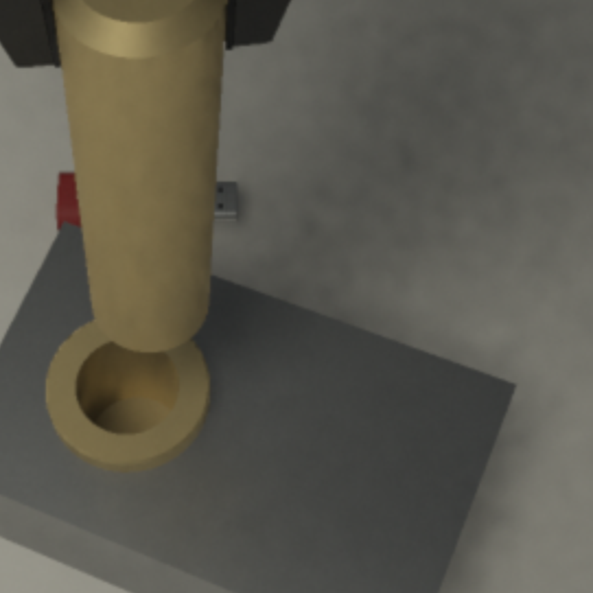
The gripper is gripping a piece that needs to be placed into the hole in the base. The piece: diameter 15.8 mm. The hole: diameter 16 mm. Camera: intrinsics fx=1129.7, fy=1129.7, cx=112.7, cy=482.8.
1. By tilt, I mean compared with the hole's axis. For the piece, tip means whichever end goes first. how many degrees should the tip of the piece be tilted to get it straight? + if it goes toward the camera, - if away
-3°
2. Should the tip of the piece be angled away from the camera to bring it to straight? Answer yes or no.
yes
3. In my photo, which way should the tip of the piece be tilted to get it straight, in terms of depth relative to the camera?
Away from the camera
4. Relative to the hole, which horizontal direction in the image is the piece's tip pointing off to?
Left
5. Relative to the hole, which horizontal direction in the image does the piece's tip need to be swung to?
Right
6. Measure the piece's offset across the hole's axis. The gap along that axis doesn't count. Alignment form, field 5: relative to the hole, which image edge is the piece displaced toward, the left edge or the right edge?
Right edge
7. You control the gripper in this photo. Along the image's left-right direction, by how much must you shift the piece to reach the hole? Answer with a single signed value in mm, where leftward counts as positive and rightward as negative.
+5 mm
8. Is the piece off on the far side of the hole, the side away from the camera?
Yes
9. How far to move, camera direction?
2 mm toward the camera.
